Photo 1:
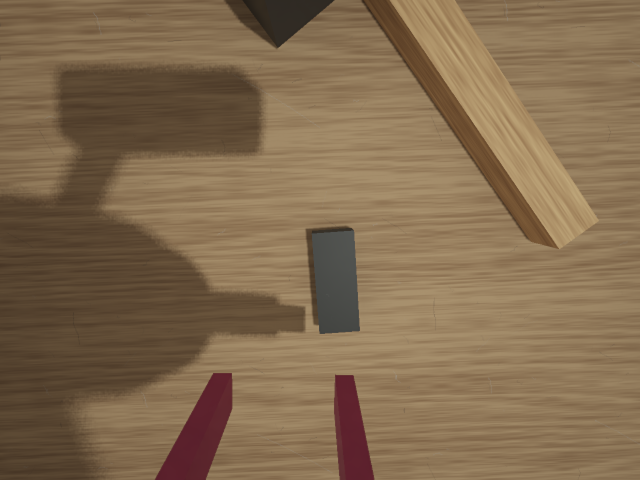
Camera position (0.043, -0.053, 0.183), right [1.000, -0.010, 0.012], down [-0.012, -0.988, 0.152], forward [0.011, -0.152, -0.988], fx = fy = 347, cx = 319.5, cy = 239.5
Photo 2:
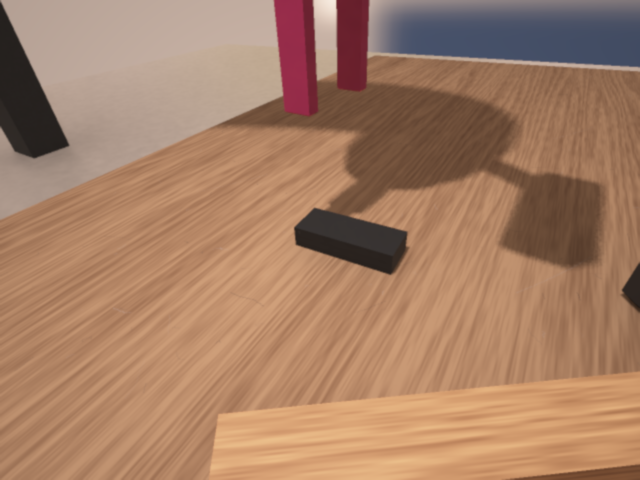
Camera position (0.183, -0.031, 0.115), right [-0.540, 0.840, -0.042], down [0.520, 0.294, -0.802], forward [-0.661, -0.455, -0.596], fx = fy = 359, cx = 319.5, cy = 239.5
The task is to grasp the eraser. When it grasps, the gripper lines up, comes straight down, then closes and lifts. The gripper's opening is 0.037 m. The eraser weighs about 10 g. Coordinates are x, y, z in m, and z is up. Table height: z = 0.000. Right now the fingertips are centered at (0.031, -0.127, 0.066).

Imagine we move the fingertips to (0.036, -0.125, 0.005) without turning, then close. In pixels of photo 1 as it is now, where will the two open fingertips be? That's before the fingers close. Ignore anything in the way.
(270, 320) and (339, 322)

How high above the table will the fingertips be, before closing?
0.005 m

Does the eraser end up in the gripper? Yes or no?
No

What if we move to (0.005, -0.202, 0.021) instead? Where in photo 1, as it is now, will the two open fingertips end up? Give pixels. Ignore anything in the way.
(210, 473) and (281, 474)

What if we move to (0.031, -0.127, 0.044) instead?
(245, 359) and (331, 361)

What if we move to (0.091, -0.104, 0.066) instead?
(399, 329) and (502, 331)

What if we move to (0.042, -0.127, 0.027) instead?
(276, 341) and (354, 343)
